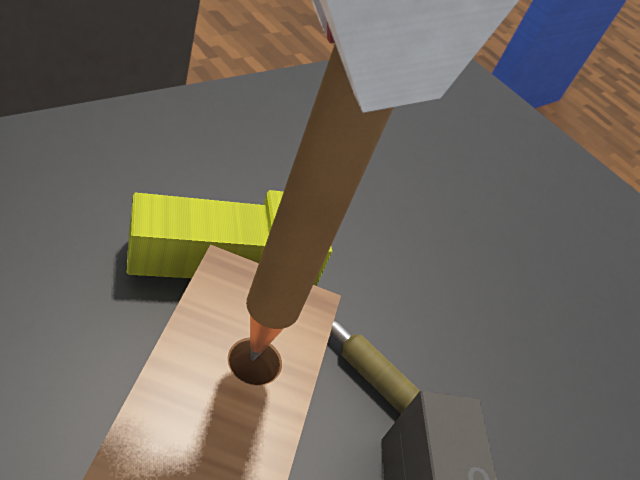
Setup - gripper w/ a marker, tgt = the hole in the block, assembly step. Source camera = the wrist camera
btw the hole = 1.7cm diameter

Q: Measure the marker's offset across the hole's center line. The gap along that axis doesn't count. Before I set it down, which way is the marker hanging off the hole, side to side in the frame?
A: Left
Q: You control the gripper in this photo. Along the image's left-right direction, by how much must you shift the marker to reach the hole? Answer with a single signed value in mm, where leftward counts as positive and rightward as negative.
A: -1.1 mm
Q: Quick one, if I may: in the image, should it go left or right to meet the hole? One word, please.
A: right
